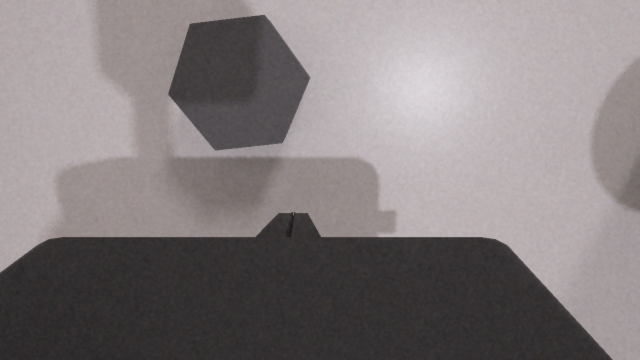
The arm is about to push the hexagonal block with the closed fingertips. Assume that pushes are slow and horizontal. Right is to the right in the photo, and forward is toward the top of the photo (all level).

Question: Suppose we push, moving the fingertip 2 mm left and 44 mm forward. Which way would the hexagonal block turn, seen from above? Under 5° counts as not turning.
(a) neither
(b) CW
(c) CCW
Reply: c

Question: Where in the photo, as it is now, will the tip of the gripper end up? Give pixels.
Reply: (286, 113)
